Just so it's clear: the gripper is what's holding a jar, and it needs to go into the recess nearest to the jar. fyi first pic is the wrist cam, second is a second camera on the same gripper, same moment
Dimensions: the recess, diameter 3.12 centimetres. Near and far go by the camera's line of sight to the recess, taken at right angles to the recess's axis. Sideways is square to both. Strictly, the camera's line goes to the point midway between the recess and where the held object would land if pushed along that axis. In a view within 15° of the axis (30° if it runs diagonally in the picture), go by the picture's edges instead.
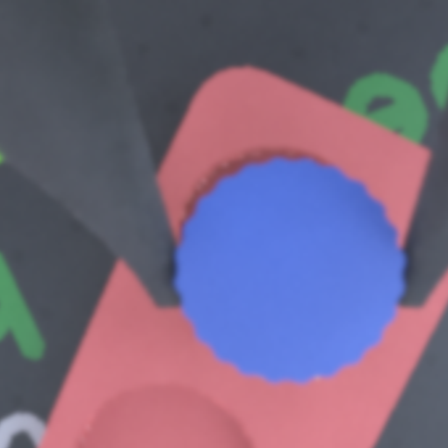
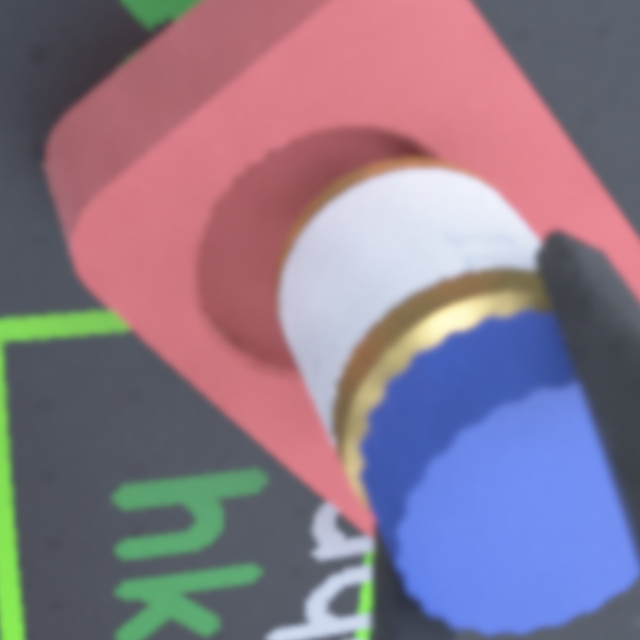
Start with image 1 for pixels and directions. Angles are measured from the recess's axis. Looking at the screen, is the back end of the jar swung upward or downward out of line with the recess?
upward

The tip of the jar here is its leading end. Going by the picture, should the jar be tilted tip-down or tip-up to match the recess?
tip-up

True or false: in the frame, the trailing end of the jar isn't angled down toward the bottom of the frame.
True

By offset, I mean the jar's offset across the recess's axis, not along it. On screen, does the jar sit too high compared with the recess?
No

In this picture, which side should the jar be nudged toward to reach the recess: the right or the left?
It should be nudged toward the left.

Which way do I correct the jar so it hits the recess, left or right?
left

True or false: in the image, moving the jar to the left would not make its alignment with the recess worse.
True
